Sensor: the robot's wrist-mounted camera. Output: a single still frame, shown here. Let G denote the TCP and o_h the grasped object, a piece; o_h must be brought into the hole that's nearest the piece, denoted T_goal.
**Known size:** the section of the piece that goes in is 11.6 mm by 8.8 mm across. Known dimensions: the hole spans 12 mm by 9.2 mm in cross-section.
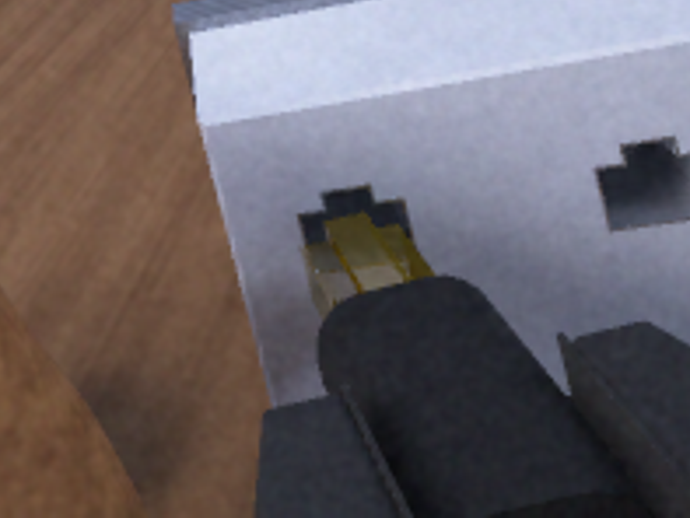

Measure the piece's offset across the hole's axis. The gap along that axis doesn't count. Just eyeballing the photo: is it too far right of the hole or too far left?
It's too far left.

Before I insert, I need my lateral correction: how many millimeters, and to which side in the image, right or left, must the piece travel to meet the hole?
1 mm, right

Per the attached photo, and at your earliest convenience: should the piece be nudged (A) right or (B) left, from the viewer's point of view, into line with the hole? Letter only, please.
A

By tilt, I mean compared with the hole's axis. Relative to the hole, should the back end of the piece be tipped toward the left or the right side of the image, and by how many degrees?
Toward the left side, 9 degrees

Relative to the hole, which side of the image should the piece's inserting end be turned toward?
Right

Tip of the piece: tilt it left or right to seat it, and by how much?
Right by 9°
